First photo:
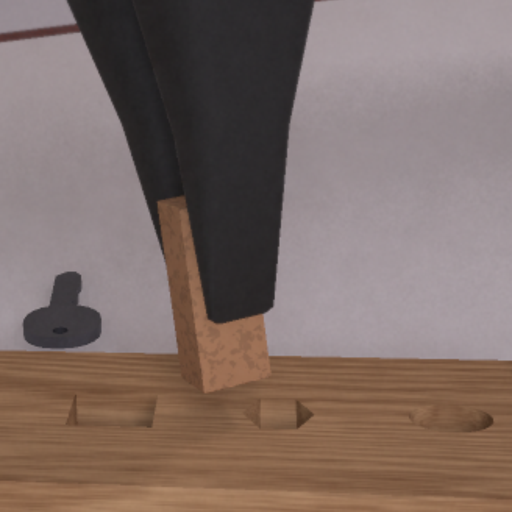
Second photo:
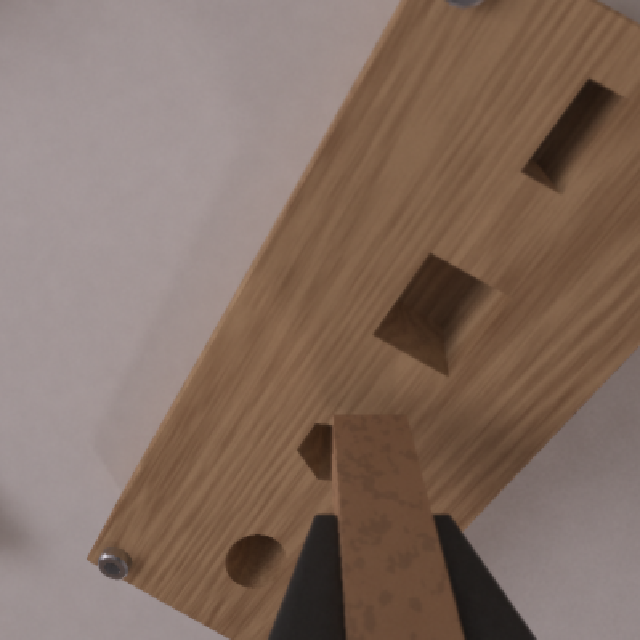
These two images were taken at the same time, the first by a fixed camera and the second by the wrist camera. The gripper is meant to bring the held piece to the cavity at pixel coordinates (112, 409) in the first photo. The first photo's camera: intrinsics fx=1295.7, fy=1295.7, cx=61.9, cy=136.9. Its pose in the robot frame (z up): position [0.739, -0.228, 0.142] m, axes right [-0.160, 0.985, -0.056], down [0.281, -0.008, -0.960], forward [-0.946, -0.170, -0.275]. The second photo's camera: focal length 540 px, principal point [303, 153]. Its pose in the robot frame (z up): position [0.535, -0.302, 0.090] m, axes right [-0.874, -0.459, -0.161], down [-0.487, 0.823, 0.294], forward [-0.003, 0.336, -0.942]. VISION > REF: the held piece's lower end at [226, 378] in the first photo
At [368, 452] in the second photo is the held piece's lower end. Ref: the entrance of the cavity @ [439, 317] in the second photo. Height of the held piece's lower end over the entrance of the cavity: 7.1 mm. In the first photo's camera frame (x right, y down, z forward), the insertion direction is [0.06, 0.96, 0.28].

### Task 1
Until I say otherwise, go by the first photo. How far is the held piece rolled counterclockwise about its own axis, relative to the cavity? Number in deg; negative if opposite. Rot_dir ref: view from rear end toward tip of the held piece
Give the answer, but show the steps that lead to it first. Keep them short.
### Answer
Across its tip, its midline runs from [192, 386] to [258, 369]
Matched to the cavity, that would run from [190, 381] to [262, 375]
So it's rolled about 28° counterclockwise
Answer: +28

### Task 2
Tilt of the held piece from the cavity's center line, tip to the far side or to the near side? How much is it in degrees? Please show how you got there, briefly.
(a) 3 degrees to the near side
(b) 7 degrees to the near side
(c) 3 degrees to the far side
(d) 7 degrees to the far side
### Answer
Tip at [226, 378]
10 mm back along its center line: [219, 329]
If it were straight, that would be at [224, 331]
The difference has a component of 2.9 px to the far side
At about 2.16 px/mm, that's 2.9 / 2.16 = 1.3 mm
Its rear end leans asin(1.3 / 10) = 7° that way, so its tip points to the near side
Answer: b

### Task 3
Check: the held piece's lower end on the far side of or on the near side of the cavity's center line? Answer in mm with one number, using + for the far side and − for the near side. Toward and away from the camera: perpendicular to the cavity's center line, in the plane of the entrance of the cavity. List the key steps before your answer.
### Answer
The first photo: tip at [226, 378], cavity at [112, 409]
The second photo: tip at [368, 452], cavity at [439, 317]
Let g be the gap along the axis, d the offset away from the first photo's camera, and s the offset to the right in the first photo
s ≈ 22.9 mm
In the first photo it looks 5.1 mm out along the axis: 0.88 g + 0.47 d - 0.02 s = 5.1
In the second photo it looks -13.5 mm across the axis (right is positive): 0.84 d - 0.54 s = -13.5
Solving: g = 7.0 mm, d = -1.4 mm
Answer: -1.4

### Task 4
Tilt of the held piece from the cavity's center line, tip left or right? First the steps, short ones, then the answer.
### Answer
Tip at [226, 378]
10 mm back along its center line: [219, 329]
If it were straight, that would be at [224, 331]
The difference has a component of 5.1 px left
At about 5.1 px/mm, that's 5.1 / 5.1 = 1.0 mm
Its rear end leans asin(1.0 / 10) = 6° that way, so its tip points right
Answer: right
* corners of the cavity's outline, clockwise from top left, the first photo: [75, 391], [158, 393], [151, 427], [65, 424]
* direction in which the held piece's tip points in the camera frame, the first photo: [0.15, 0.98, 0.14]
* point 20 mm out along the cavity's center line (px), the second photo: [452, 414]
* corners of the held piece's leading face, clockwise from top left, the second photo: [333, 413], [406, 413], [402, 489], [331, 489]
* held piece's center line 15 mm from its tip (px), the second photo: [381, 544]
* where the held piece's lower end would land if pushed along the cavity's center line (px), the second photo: [370, 418]
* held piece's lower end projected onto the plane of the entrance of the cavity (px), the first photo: [226, 410]

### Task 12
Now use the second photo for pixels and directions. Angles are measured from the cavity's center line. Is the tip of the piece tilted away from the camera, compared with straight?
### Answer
Yes

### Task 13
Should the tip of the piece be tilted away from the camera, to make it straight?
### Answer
No
